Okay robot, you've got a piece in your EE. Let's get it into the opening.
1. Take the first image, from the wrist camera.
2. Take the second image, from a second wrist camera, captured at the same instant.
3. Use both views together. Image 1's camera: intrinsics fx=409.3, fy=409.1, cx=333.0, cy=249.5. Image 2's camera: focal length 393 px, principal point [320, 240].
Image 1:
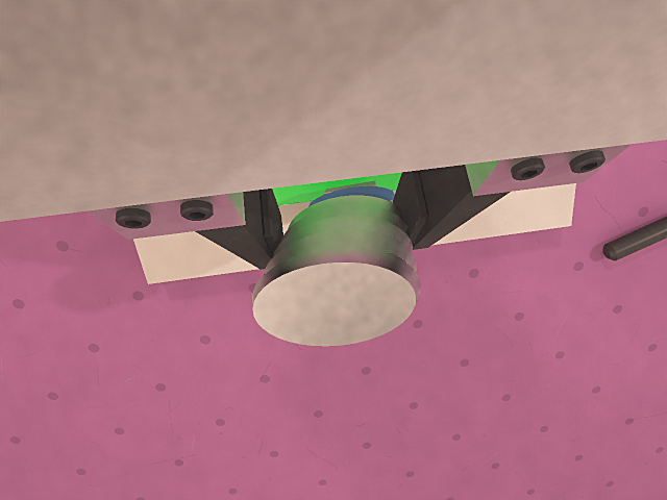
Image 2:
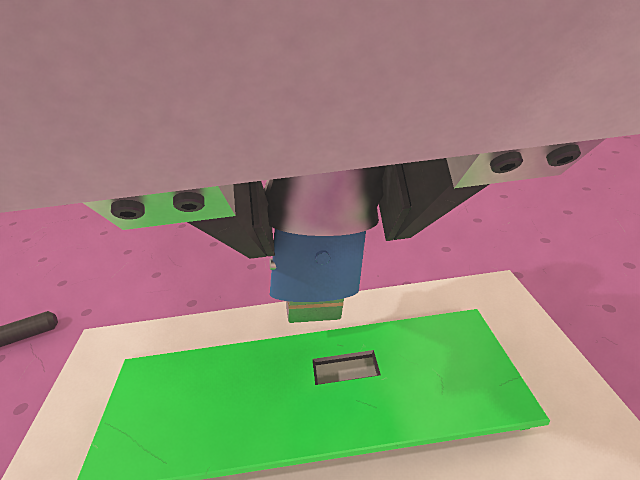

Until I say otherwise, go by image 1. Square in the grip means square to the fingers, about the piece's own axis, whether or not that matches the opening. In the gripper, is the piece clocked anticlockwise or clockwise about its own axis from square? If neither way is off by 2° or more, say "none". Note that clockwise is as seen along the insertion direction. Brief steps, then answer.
Across its tip, its midline runs from [329, 197] to [375, 190]
Square in the fingers, that would run from [329, 195] to [375, 192]
So it's rolled about 5° anticlockwise
Final answer: anticlockwise

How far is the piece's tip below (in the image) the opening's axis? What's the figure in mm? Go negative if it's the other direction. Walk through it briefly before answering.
Tip at [352, 193], opening at [323, 153]
Gap along the axis ≈ 12.5 mm
Pushed straight in, it lands at [348, 185]
Its miss has a component of 32.8 px toward the bottom of the picture
Scale that way ≈ 2.59 px/mm
Offset = 32.8 / 2.59 = 12.7 mm
Final answer: +12.7

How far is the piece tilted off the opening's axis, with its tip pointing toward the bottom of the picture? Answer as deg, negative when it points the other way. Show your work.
Tip at [352, 193]
50 mm back along its center line: [342, 248]
If it were straight, that would be at [376, 243]
The difference has a component of 5.0 px toward the bottom of the picture
At about 3.69 px/mm, that's 5.0 / 3.69 = 1.4 mm
Its back end leans asin(1.4 / 50) = 2° that way, so its tip points toward the top of the picture
Final answer: -2

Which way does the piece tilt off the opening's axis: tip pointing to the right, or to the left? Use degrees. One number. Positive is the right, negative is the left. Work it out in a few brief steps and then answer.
Tip at [352, 193]
50 mm back along its center line: [342, 248]
If it were straight, that would be at [376, 243]
The difference has a component of 33.6 px to the left
At about 3.93 px/mm, that's 33.6 / 3.93 = 8.5 mm
Its back end leans asin(8.5 / 50) = 10° that way, so its tip points to the right
Final answer: +10
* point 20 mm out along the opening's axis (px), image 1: [326, 162]
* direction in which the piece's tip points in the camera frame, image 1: [0.09, -0.40, 0.91]
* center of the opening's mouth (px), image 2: [345, 366]
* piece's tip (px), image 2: [313, 314]
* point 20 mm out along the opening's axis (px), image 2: [342, 323]
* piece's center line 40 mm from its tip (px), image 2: [323, 210]
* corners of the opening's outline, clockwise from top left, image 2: [314, 360], [371, 352], [377, 373], [317, 382]
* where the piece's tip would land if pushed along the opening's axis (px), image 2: [316, 339]
